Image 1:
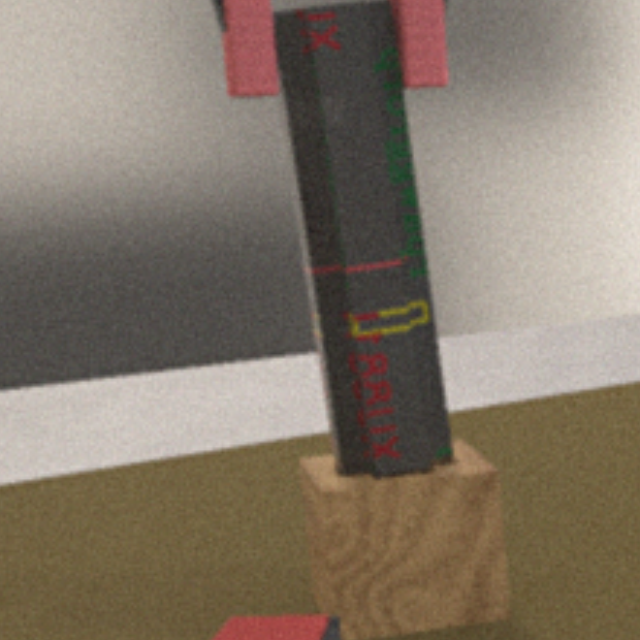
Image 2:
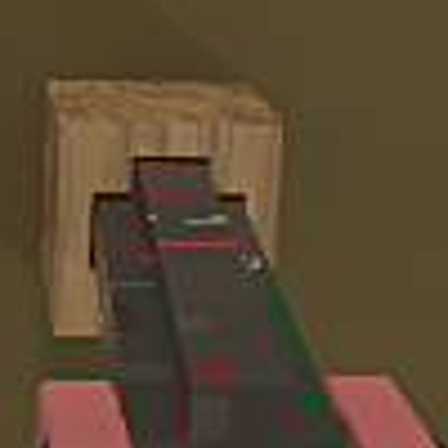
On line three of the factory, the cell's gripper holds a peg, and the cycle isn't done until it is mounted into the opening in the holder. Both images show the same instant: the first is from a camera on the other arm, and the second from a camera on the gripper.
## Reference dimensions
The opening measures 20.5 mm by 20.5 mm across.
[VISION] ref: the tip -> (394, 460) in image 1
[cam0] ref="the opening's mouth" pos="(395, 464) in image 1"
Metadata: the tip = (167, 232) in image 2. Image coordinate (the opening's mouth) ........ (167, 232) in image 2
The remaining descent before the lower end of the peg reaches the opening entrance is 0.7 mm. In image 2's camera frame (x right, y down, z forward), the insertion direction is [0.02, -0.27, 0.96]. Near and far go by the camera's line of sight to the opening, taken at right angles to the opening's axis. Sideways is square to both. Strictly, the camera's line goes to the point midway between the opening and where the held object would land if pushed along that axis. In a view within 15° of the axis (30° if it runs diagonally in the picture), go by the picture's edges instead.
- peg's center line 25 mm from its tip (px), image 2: (184, 294)
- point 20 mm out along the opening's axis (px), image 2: (189, 280)

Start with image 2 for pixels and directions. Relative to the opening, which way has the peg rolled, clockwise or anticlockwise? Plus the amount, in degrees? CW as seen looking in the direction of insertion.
0.1 degrees clockwise
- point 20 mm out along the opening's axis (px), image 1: (385, 352)
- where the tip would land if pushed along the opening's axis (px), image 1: (394, 464)
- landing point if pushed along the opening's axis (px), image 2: (166, 231)
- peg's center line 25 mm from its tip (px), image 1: (373, 321)

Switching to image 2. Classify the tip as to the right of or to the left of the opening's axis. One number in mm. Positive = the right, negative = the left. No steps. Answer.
0

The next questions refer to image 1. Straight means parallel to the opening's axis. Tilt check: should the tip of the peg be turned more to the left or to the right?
left

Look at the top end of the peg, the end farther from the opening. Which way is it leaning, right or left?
Left

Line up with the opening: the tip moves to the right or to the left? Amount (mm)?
0 mm

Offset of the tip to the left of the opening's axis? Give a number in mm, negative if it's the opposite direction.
0
